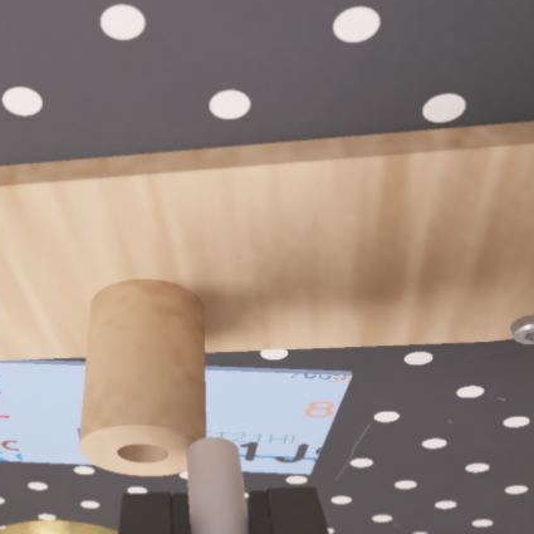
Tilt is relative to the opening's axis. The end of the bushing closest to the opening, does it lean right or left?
It leans left.
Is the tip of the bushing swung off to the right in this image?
No.
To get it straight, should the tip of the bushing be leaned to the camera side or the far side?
Lean it 16° to the camera side.
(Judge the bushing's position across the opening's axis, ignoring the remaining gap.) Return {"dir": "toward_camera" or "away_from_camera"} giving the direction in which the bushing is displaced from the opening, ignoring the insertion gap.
{"dir": "toward_camera"}
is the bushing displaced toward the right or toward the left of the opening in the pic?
toward the right
